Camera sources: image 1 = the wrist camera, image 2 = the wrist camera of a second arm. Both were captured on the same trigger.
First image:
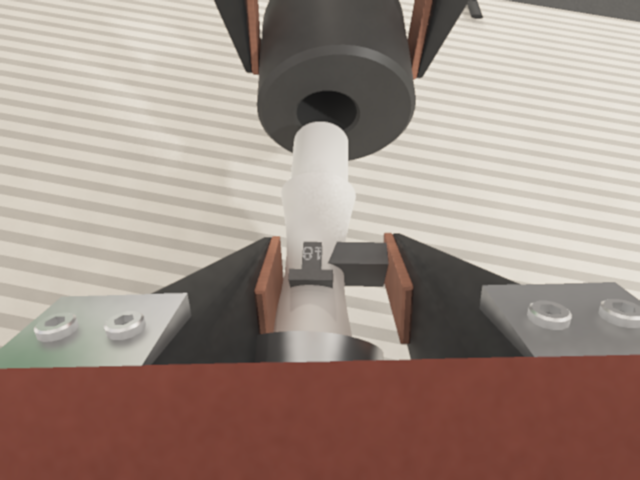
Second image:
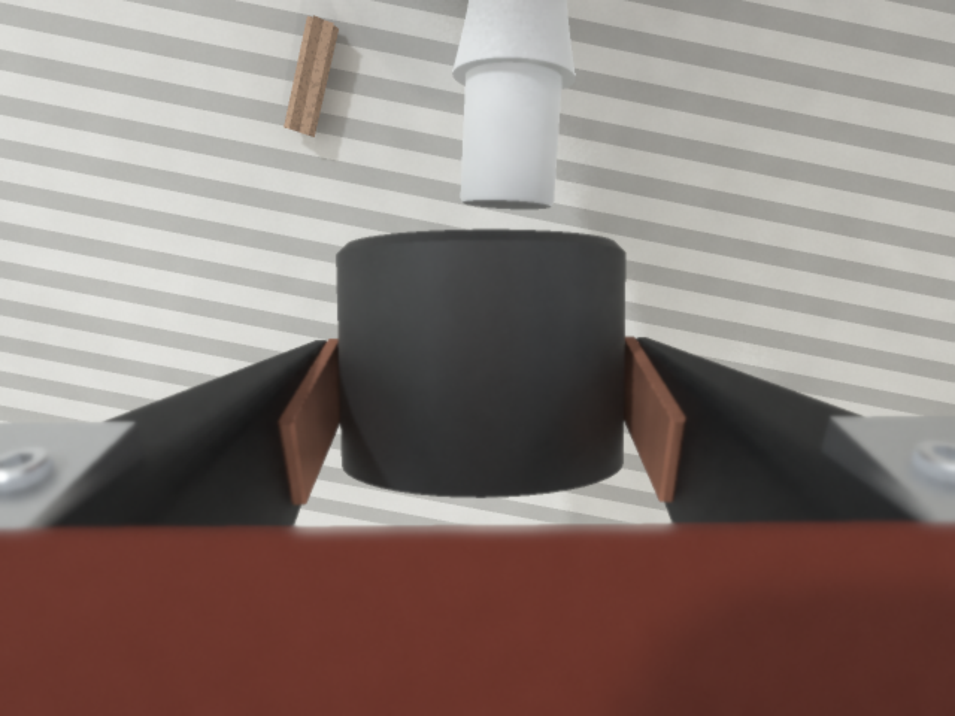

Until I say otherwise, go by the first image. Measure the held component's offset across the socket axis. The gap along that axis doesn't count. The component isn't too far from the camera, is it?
Yes, it is.

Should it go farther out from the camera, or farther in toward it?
Farther in toward the camera, 2.6 mm.

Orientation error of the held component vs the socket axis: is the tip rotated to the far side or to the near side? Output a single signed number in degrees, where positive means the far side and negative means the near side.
5

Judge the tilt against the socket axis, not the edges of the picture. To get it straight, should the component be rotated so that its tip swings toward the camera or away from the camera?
Toward the camera

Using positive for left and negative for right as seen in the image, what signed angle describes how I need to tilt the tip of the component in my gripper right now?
3°

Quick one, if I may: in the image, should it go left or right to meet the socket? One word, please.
right
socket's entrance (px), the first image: (326,116)
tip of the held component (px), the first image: (321,141)
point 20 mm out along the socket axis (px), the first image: (328,168)
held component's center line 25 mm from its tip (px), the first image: (317,206)
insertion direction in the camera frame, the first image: [-0.02, -0.90, 0.43]
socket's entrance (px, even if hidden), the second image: (497,247)
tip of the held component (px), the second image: (506,204)
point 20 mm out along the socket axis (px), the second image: (497,130)
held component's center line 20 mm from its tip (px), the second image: (513,86)
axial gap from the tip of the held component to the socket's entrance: 7.8 mm
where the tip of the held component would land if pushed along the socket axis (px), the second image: (506,248)
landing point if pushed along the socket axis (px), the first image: (320,121)

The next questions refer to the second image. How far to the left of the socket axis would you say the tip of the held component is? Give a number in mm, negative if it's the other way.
-1.6
